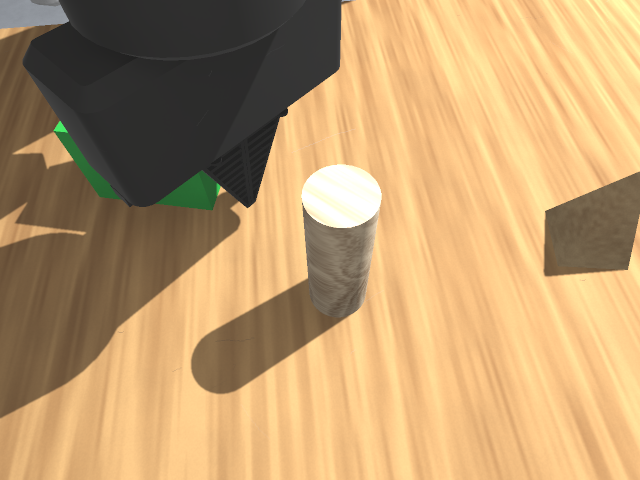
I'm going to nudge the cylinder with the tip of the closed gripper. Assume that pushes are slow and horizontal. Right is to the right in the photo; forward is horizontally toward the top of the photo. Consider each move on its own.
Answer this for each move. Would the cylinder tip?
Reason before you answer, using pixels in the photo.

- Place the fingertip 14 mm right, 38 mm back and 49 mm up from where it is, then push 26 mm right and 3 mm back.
Center of mass: [339, 251]
Path: [256, 203] to [329, 209]
The push is 64 mm up, and the edge of the base is 13 mm past the center of mass.
Tipping takes table friction over about 0.2, and most tables have more.
Answer: Yes

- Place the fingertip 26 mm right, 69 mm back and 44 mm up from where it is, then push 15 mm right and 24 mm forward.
Center of mass: [339, 251]
Path: [287, 290] to [333, 228]
The push is 60 mm up, and the edge of the base is 13 mm past the center of mass.
Tipping takes table friction over about 0.2, and most tables have more.
Answer: Yes
